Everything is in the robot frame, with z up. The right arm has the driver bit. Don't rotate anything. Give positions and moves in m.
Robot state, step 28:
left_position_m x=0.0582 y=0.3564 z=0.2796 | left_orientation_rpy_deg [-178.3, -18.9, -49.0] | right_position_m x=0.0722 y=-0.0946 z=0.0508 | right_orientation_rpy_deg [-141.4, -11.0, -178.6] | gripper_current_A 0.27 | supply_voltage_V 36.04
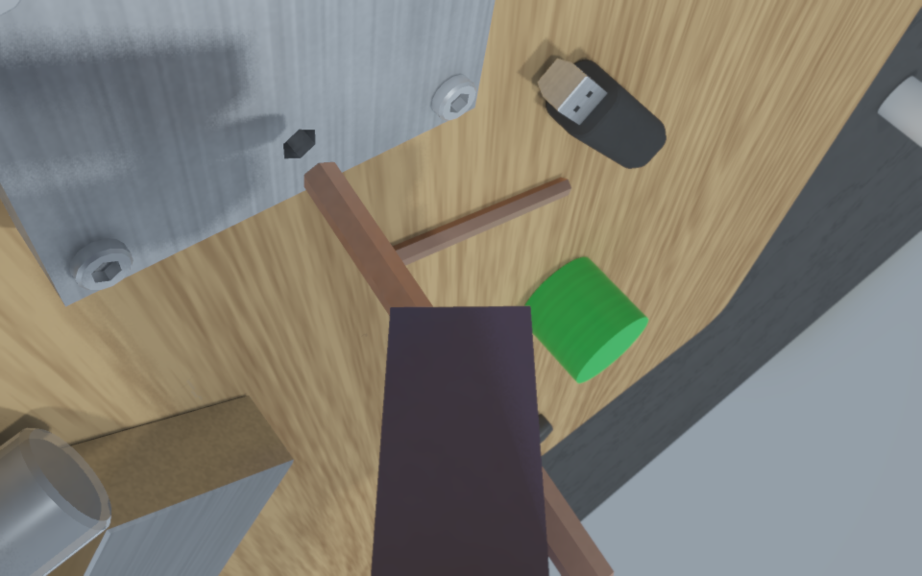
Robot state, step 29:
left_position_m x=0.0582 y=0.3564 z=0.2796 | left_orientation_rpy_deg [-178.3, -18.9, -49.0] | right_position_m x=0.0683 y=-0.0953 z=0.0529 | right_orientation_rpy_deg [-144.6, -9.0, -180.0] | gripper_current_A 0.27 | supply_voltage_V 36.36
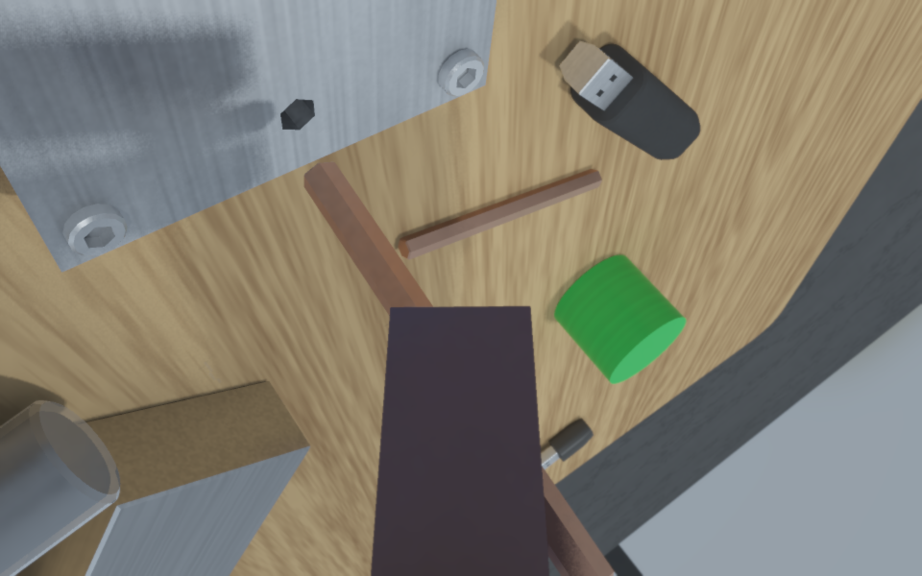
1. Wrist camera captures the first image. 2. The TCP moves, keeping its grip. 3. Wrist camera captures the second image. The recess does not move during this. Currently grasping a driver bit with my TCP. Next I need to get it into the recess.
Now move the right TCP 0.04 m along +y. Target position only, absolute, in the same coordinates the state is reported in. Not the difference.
x=0.0683 y=-0.0553 z=0.0529
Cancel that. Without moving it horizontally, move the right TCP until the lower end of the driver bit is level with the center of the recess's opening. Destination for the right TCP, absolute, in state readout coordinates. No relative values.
x=0.0683 y=-0.0953 z=0.0430
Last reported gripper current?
0.27 A
